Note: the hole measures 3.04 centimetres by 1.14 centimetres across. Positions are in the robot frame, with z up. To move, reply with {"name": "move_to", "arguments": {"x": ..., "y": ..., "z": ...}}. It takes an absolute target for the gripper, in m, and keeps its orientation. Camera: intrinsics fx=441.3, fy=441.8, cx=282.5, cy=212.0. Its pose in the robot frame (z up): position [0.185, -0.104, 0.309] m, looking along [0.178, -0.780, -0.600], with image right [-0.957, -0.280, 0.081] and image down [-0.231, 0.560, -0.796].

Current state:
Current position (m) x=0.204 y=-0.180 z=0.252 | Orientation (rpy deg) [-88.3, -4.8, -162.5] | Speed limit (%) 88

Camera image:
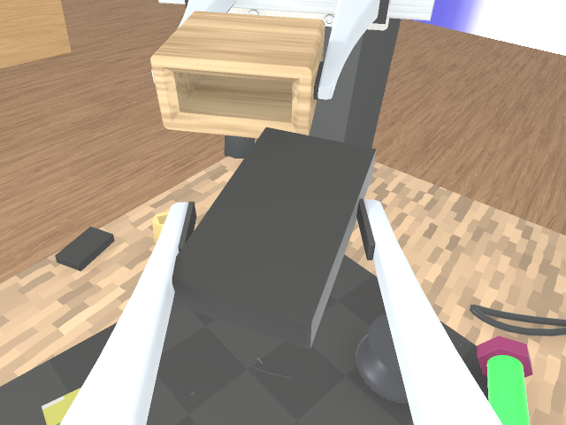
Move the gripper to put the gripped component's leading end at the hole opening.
{"name": "move_to", "arguments": {"x": 0.228, "y": -0.182, "z": 0.260}}
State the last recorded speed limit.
88%
